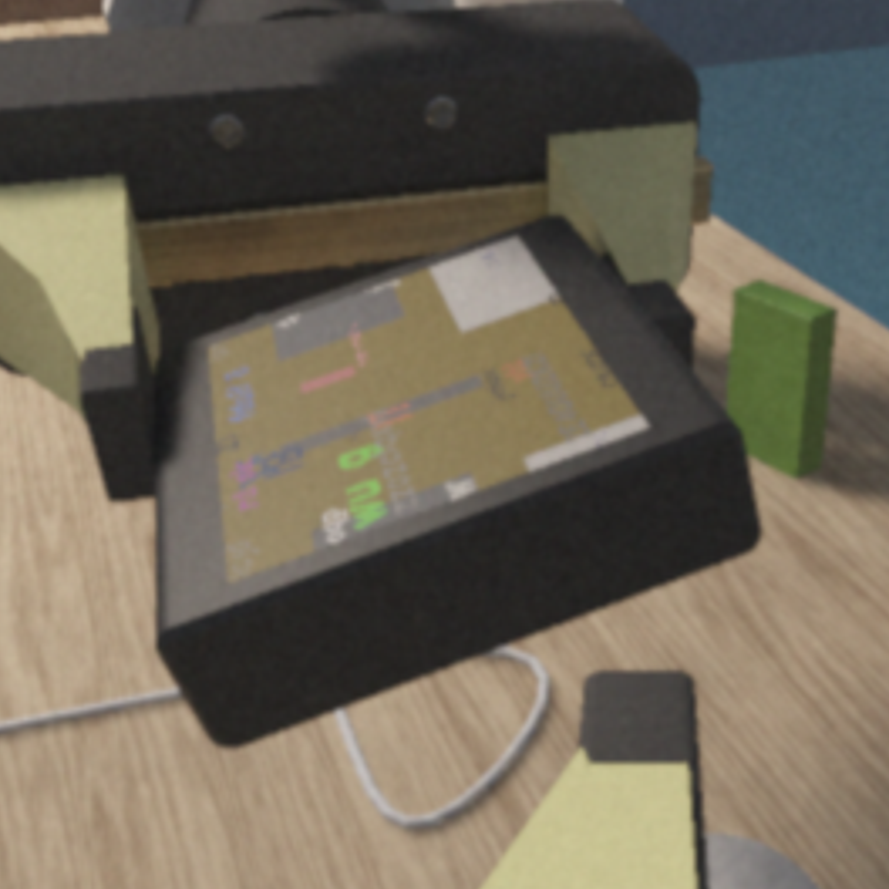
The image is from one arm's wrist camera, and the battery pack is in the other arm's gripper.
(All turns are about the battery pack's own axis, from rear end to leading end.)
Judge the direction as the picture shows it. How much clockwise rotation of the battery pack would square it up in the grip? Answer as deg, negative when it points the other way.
13.6
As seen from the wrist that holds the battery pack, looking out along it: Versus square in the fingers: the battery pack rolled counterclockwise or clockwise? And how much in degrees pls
13.6° clockwise
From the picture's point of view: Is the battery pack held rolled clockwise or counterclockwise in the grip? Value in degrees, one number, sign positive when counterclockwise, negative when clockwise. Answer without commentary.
13.6
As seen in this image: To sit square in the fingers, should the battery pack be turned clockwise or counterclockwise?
clockwise
